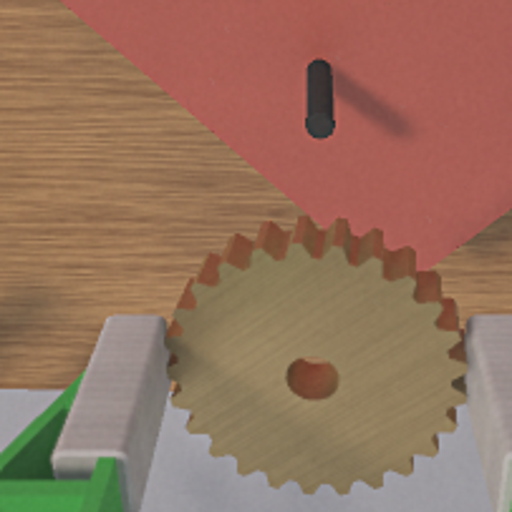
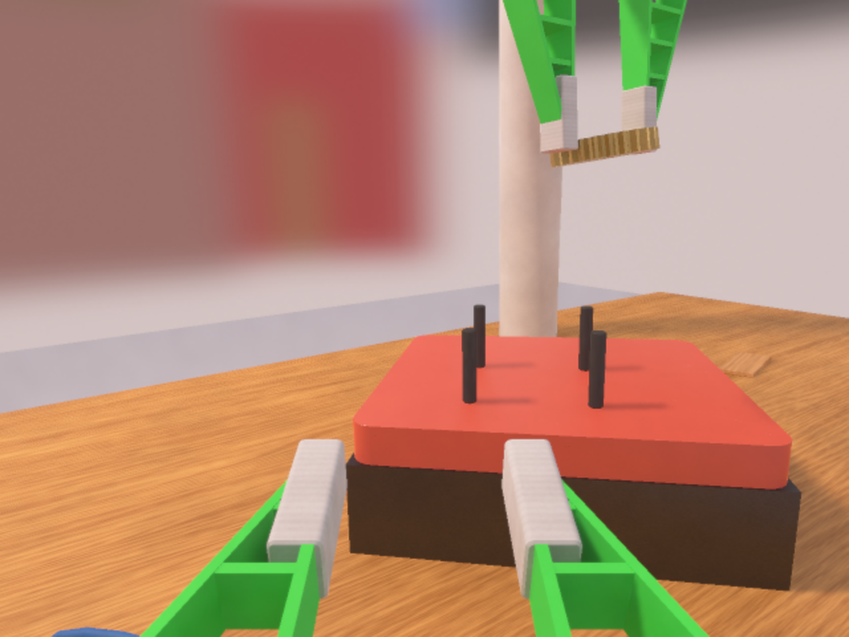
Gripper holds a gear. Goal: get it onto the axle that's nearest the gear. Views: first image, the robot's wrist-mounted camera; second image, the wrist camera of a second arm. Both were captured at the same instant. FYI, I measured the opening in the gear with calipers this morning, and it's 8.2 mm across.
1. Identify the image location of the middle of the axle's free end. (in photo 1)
(320, 127)
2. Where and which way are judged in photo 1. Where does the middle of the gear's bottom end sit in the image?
(318, 343)
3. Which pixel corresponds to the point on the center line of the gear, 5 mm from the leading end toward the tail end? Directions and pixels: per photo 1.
(315, 362)
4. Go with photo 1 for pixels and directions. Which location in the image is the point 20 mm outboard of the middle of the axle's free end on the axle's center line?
(321, 166)
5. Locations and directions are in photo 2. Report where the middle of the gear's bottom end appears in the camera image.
(604, 158)
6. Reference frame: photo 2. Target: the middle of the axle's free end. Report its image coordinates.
(598, 331)
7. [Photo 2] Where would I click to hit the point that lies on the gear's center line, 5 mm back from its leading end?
(602, 146)
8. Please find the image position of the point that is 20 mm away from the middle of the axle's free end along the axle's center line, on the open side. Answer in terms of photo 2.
(600, 289)
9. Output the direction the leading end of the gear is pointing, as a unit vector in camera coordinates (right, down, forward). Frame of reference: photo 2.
[0.16, 0.97, 0.19]
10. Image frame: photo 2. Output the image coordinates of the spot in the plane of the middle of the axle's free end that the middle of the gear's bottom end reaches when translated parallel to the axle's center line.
(597, 331)
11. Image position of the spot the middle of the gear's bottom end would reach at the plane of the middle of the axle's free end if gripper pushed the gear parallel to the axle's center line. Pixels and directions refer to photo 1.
(316, 126)
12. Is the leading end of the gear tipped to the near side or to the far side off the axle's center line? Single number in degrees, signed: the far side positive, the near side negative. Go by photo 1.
+5.8
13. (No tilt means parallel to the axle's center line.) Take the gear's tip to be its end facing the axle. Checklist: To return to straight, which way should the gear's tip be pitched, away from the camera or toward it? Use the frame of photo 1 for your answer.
The tip should be pitched 5.8° toward the camera.
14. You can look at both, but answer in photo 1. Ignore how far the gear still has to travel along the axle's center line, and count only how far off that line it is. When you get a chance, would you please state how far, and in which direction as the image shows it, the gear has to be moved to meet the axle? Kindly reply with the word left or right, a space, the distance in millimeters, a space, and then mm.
right 1 mm
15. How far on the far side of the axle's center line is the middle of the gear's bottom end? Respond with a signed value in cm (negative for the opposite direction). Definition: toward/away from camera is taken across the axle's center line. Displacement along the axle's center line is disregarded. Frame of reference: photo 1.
0.0
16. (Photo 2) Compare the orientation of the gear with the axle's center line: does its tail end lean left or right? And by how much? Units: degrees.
8.2° left
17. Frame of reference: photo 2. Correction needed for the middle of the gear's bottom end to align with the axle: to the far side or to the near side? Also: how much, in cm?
0.1 cm to the far side
